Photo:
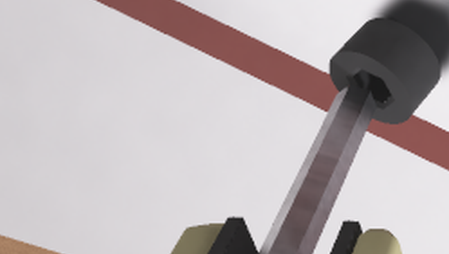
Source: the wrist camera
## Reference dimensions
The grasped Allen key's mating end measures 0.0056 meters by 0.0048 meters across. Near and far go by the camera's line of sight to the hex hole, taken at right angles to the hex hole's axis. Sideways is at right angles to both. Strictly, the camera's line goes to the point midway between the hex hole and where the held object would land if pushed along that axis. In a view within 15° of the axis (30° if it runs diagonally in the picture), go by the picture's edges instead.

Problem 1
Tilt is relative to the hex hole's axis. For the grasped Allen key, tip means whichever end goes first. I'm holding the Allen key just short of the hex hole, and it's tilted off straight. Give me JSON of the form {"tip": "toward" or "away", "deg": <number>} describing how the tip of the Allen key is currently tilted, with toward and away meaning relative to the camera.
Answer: {"tip": "away", "deg": 17}
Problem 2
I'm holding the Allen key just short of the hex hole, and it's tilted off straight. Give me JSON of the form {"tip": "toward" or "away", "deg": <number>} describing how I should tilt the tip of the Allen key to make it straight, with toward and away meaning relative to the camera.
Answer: {"tip": "toward", "deg": 17}
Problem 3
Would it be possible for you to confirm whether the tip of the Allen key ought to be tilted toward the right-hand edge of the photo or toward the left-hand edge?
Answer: It ought to be tilted toward the right-hand edge.
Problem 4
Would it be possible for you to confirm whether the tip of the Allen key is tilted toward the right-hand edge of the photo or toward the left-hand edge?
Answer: It is tilted toward the left-hand edge.
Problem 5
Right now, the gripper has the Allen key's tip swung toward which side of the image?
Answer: Left
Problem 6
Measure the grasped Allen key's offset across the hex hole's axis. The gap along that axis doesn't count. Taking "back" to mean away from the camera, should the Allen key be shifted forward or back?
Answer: forward
